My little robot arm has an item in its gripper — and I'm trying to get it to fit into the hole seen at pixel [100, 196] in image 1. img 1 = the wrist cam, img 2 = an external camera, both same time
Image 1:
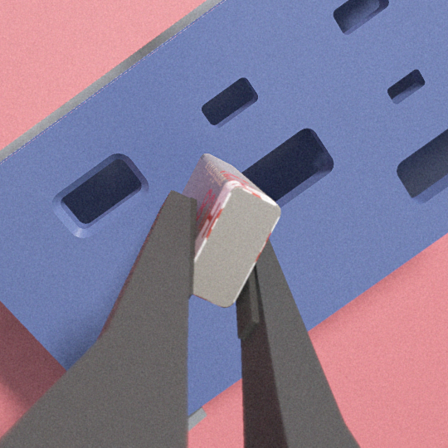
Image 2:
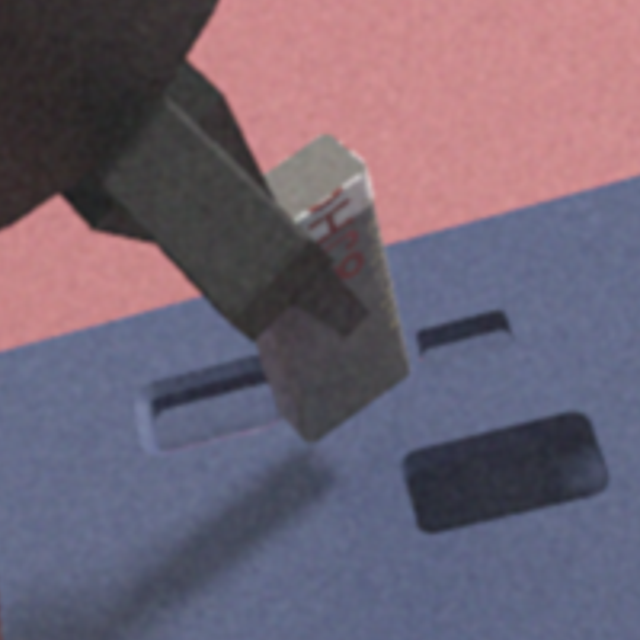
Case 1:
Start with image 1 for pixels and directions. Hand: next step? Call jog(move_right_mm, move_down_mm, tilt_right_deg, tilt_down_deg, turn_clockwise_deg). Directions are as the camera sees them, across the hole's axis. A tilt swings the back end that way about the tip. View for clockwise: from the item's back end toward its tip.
jog(-26.8, 3.1, -1, 4, 27)

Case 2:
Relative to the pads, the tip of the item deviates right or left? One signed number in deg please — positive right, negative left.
2.6

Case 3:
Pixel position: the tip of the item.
(202, 195)

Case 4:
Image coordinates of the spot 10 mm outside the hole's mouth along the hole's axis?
(97, 206)

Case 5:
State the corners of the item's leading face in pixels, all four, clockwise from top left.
(203, 150), (237, 168), (201, 238), (166, 222)

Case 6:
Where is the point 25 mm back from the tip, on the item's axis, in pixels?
(214, 216)

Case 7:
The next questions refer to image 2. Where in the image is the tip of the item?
(343, 390)

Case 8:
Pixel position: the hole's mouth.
(208, 405)

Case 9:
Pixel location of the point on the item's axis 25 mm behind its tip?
(318, 299)

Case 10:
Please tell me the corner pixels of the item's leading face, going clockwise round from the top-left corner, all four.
(272, 407), (376, 334), (415, 372), (310, 448)

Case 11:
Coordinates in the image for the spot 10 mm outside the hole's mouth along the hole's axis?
(194, 376)

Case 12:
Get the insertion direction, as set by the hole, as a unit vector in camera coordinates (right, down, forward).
[0.33, 0.52, 0.79]

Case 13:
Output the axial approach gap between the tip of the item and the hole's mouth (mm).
15

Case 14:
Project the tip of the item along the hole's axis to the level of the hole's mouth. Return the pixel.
(360, 433)

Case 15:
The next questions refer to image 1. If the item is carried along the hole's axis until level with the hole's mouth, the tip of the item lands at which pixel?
(197, 182)

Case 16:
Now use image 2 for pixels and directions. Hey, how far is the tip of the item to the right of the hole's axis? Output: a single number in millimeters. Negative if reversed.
21

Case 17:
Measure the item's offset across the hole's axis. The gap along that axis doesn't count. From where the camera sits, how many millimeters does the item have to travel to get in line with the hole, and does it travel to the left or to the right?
21 mm, to the left
